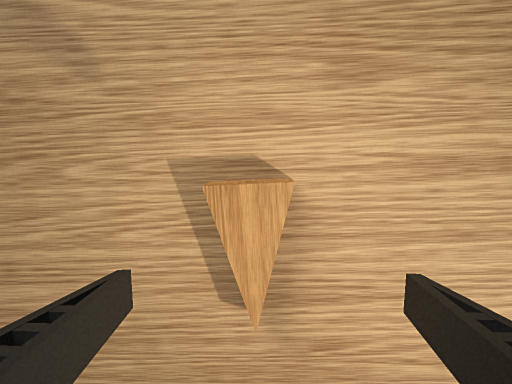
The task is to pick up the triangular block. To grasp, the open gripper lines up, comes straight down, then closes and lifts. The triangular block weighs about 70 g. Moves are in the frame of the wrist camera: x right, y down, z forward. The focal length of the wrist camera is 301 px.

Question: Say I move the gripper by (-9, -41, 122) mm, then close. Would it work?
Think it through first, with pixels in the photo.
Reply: Open fingertips: (186, 182) and (311, 182)
Their height above the table: 19 mm
Way in: clear.
The fingers overlap it by 12 mm from their tips.
Width at the pads: 65 mm
Once gripped, the pads press on it head-on.
Weight: about 70 g
Center of mass: (251, 230), 37 mm horizontally from the middle of where it's gripped
The pads can hold that.
Answer: Yes

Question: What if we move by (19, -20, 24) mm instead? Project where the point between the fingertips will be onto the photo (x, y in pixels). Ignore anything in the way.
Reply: (309, 225)

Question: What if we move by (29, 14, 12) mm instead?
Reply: (341, 318)

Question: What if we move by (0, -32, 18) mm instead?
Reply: (264, 195)

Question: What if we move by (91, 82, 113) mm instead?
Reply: (387, 354)

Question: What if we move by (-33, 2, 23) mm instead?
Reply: (184, 277)

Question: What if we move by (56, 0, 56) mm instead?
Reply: (368, 256)

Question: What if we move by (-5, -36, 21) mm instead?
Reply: (253, 186)
